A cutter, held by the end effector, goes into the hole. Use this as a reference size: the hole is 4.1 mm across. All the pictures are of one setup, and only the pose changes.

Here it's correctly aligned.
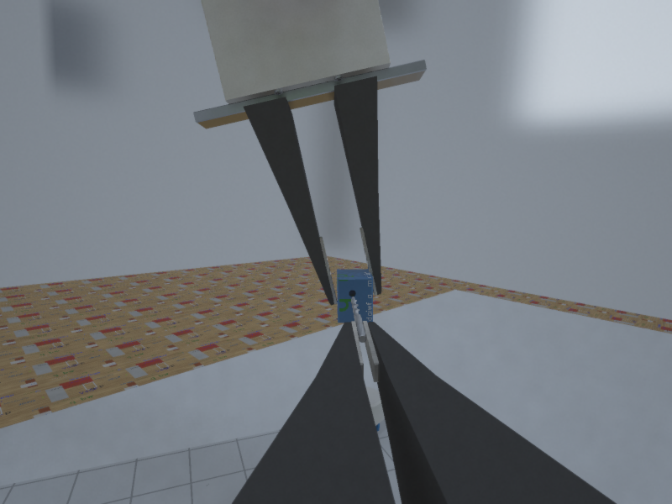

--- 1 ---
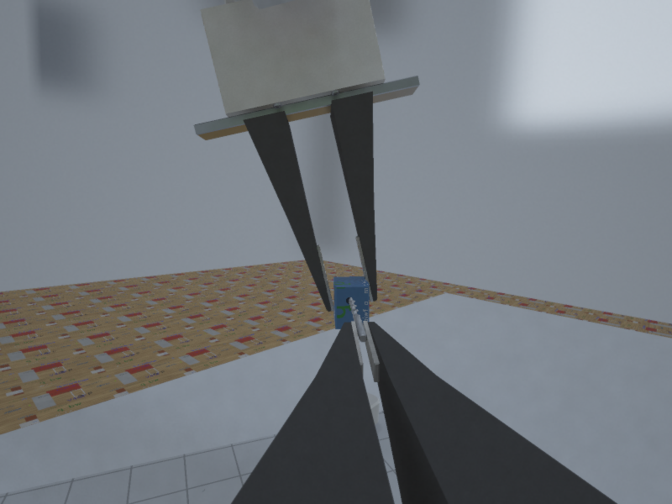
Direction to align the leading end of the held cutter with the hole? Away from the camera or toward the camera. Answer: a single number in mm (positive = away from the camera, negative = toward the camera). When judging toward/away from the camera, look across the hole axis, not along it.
5.1

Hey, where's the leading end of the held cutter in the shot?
(351, 300)

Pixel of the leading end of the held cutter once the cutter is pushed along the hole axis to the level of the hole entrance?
(349, 291)

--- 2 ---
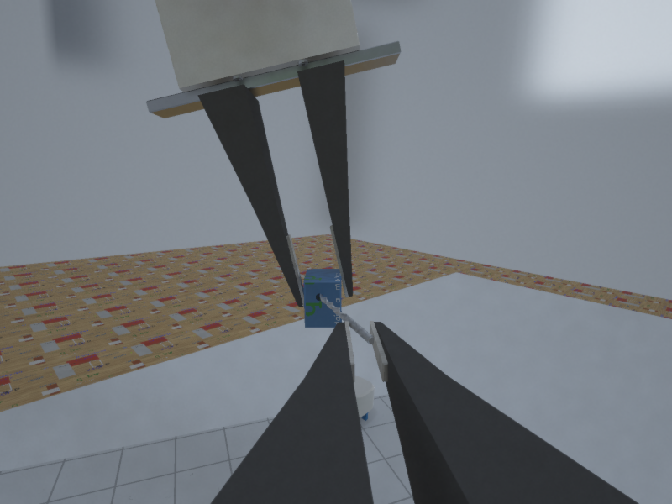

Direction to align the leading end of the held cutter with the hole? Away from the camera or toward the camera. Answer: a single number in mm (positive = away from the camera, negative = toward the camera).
1.5

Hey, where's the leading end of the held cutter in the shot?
(321, 296)

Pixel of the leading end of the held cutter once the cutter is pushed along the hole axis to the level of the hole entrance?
(321, 294)

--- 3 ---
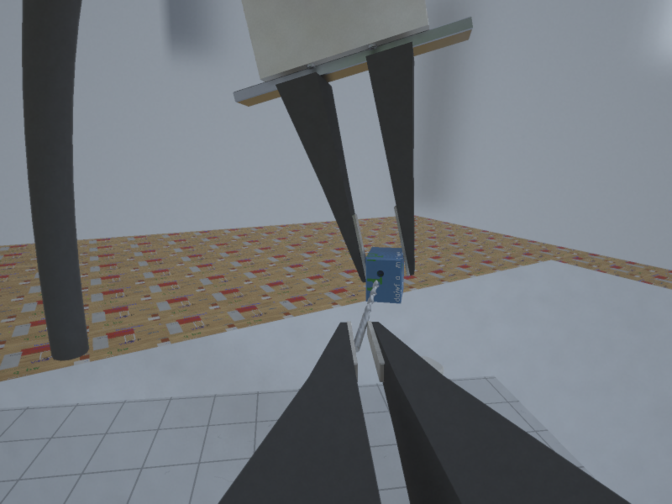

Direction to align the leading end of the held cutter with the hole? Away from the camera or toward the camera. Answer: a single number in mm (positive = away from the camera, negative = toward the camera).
0.0

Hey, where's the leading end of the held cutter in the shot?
(376, 282)

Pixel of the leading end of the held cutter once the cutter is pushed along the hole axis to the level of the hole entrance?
(380, 273)

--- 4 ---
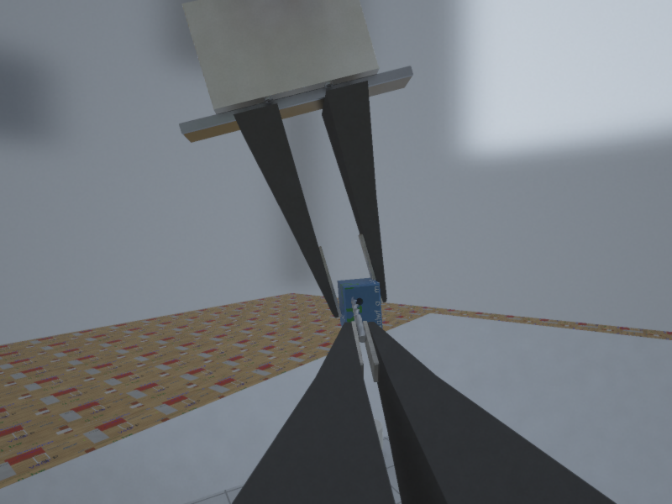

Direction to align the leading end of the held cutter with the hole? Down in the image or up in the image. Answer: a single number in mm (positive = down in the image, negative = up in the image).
1.4

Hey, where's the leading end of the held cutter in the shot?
(353, 299)

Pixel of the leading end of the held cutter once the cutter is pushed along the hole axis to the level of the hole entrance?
(353, 299)

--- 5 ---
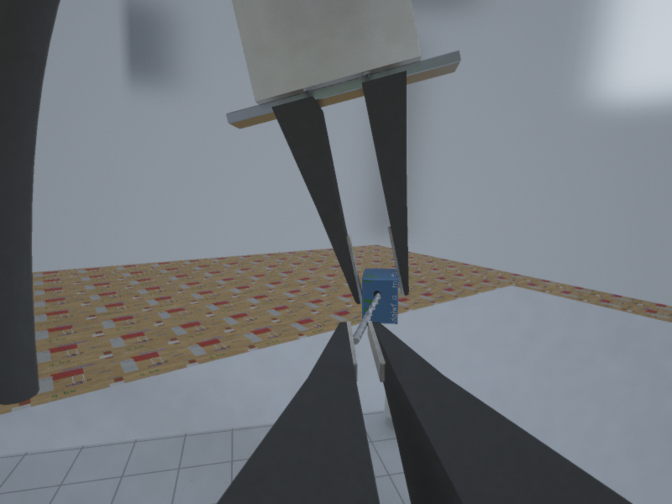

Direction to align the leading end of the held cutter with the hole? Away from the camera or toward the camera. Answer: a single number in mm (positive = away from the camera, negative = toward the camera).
2.5

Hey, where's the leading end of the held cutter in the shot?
(378, 295)

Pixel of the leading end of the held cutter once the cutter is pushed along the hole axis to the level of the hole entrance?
(379, 290)

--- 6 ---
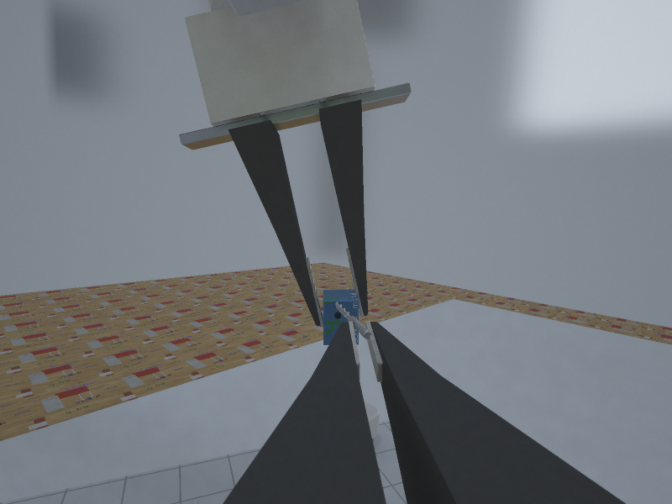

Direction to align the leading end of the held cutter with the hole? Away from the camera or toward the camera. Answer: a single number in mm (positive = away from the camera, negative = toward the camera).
9.1

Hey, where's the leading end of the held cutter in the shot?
(337, 304)

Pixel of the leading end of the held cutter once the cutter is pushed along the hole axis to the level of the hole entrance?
(337, 299)

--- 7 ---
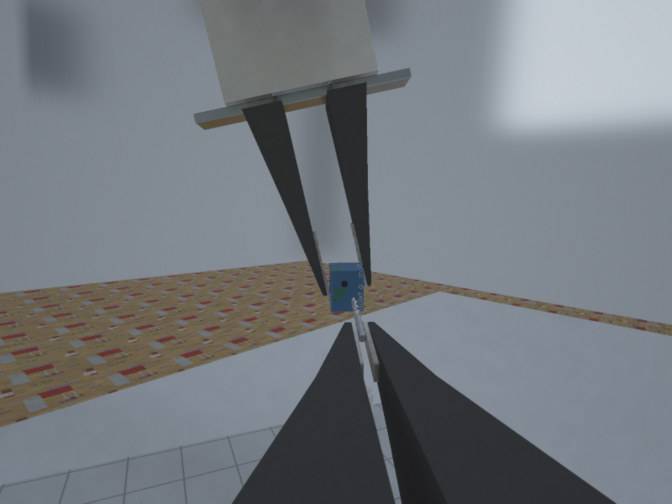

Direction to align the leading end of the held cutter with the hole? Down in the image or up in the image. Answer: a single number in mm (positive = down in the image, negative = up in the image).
-2.9

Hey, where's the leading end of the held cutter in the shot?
(354, 300)

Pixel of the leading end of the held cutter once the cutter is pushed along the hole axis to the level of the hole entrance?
(349, 288)
